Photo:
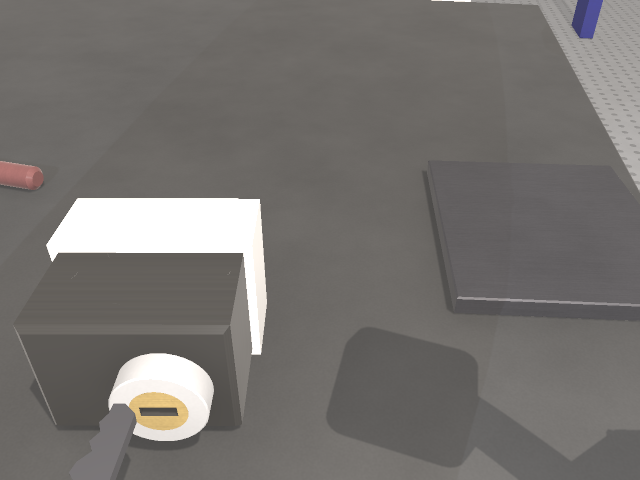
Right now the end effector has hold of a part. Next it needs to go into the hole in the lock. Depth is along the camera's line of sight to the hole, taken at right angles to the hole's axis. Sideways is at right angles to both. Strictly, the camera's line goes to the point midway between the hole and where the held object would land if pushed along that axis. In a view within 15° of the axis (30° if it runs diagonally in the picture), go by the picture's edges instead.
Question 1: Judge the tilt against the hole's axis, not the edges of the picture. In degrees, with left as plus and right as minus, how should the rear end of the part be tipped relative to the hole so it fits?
-2°
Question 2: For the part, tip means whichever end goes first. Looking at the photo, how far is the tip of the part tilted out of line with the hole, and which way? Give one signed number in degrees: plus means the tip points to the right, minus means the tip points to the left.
2°
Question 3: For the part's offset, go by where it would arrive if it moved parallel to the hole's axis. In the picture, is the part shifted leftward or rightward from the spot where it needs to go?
It's shifted leftward.
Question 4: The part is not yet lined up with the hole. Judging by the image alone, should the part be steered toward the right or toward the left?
Toward the right
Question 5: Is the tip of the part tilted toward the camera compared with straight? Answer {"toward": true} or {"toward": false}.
{"toward": false}
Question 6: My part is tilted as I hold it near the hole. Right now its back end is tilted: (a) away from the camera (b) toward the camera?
b
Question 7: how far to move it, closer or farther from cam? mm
farther, 8.6 mm
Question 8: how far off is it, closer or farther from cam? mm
closer, 8.6 mm
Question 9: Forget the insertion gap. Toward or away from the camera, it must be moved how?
Away from the camera
